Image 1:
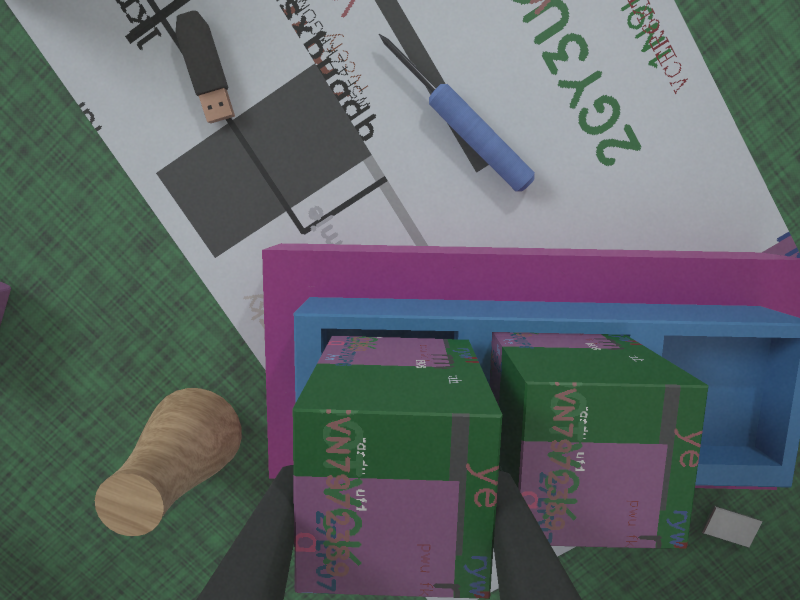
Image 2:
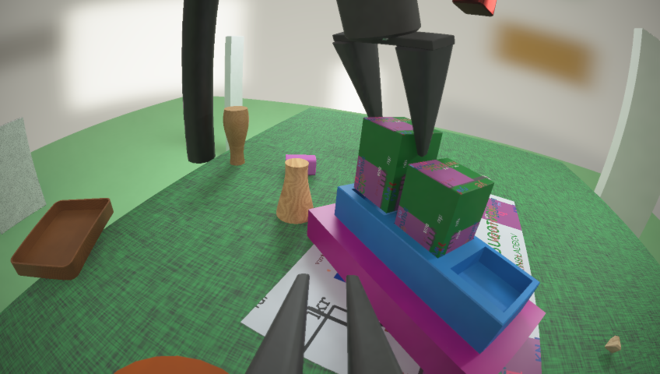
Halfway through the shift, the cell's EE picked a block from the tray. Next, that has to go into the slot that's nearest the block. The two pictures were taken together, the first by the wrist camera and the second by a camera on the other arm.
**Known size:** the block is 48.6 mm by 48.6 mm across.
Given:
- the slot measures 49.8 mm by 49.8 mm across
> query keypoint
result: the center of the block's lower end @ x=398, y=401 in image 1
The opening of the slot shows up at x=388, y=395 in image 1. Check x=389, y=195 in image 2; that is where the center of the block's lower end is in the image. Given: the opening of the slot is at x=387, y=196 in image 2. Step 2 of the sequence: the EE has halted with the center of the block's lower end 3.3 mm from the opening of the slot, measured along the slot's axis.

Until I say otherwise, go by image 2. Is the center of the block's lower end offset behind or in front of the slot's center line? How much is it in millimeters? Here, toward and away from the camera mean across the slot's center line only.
In front, 3.5 mm
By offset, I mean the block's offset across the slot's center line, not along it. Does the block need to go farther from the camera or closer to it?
Farther from the camera, by 3.5 mm.
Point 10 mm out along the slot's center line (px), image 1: x=387, y=405
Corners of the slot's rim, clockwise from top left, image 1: x=321, y=328, x=458, y=331, x=453, y=458, x=322, y=455
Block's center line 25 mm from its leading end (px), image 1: x=397, y=431
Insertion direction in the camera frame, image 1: [0.01, -0.19, 0.98]
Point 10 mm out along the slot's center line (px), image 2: x=389, y=186
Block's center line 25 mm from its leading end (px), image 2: x=394, y=170
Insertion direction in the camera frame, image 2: [-0.09, 0.88, 0.46]
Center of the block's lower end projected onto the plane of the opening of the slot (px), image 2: x=388, y=198
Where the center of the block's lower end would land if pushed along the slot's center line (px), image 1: x=398, y=398
